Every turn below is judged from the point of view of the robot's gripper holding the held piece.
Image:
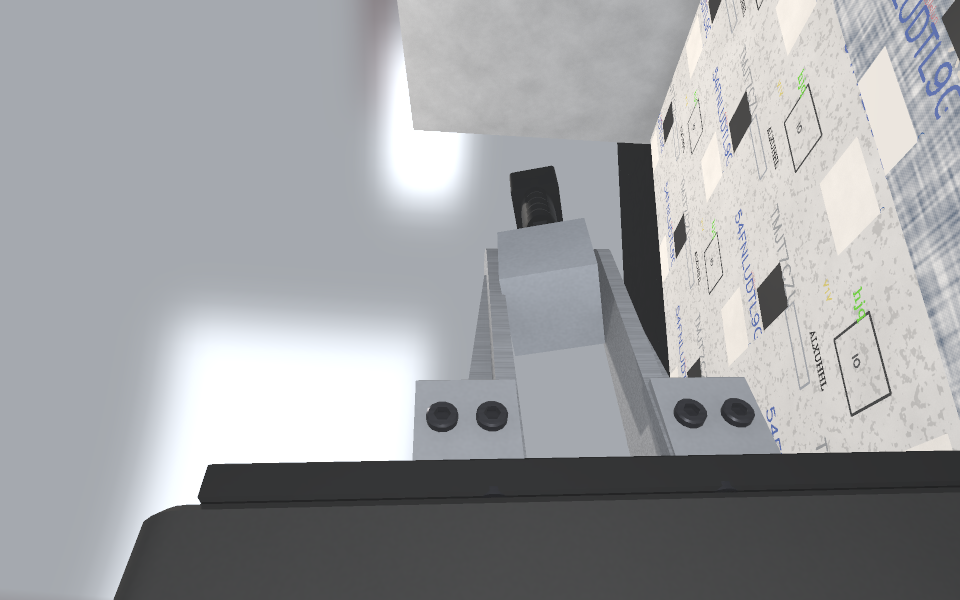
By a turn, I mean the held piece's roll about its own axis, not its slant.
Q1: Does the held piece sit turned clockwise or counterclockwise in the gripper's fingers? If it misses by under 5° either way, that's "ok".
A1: Counterclockwise
